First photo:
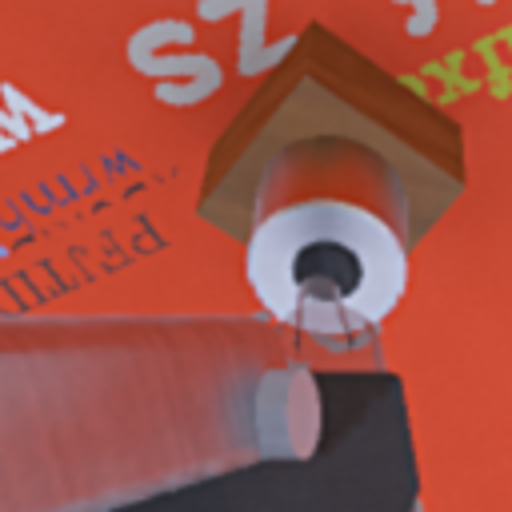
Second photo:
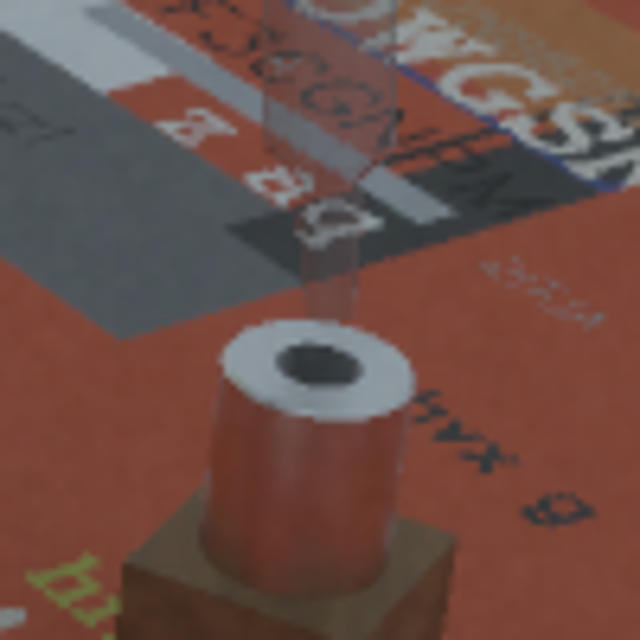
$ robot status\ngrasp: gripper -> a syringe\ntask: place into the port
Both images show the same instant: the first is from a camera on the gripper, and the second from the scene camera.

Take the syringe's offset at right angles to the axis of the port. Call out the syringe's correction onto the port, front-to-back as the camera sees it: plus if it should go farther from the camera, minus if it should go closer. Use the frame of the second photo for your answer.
+0.6 mm
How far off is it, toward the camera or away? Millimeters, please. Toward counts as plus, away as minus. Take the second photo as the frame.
+0.6 mm
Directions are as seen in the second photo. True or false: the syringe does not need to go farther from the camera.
False
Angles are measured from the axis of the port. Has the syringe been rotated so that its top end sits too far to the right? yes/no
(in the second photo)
no
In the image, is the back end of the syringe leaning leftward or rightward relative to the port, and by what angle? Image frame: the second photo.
Leftward, 7°
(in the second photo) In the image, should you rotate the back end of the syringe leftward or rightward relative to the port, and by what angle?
Rightward, 7°
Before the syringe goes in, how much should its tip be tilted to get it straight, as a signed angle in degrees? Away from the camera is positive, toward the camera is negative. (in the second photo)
+3°
